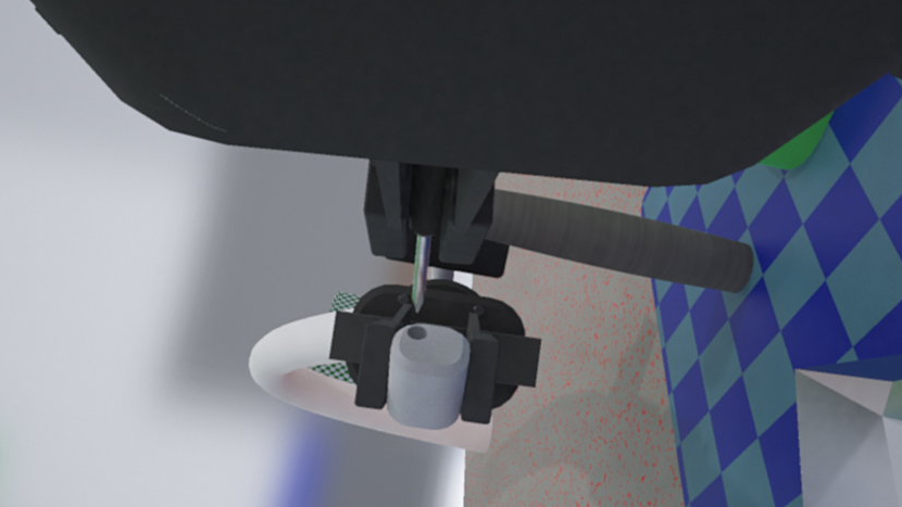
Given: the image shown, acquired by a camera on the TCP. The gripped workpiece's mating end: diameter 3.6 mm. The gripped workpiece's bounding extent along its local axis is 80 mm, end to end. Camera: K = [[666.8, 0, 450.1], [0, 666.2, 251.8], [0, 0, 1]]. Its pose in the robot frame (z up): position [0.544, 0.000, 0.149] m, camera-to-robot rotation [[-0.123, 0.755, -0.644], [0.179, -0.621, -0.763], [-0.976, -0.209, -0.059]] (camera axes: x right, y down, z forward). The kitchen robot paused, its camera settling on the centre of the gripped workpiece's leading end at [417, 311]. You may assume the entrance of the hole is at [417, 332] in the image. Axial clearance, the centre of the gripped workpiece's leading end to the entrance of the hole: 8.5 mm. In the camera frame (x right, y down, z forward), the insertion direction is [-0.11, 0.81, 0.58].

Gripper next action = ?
It's lined up and straight, so slide it straight in.

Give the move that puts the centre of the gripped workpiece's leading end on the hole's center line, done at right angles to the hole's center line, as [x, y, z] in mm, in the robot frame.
[-0.5, -0.1, -0.7]

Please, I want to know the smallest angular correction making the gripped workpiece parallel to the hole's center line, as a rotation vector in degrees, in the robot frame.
[0, 0, 0]

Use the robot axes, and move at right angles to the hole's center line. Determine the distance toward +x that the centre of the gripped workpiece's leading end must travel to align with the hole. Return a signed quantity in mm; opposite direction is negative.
-0.5

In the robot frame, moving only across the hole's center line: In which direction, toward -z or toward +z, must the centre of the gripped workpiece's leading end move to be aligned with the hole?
-z
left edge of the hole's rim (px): [407, 331]
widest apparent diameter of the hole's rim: 20 px
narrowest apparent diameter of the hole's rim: 14 px
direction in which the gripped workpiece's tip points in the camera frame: [-0.10, 0.81, 0.58]
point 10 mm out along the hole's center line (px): [420, 306]
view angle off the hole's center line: 48°
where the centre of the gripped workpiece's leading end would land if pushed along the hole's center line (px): [414, 333]
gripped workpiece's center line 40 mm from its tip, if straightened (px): [429, 191]
